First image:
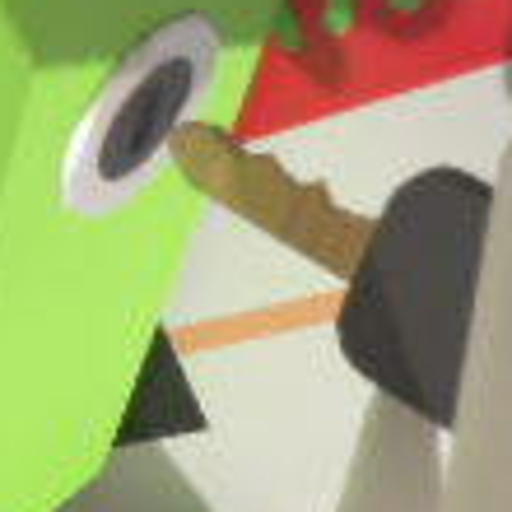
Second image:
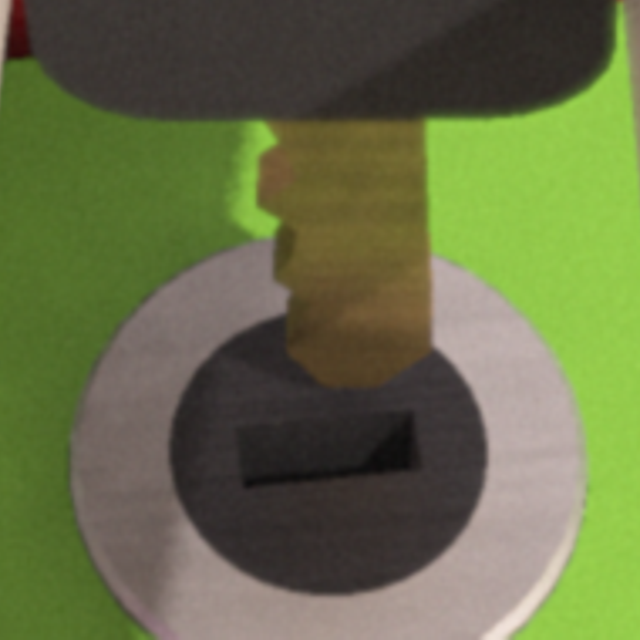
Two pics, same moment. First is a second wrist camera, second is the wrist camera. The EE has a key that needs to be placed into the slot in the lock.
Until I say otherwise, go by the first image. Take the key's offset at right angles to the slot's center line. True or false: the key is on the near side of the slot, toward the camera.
False
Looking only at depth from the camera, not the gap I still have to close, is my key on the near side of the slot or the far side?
It's on the far side.
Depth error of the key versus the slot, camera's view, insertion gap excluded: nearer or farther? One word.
farther
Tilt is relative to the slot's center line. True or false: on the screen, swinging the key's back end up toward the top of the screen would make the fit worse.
True
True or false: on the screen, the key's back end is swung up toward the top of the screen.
True
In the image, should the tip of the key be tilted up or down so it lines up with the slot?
up
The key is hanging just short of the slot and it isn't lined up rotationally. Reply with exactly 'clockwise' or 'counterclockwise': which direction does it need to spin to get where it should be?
counterclockwise
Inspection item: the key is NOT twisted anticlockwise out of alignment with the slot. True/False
True
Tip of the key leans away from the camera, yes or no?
Yes
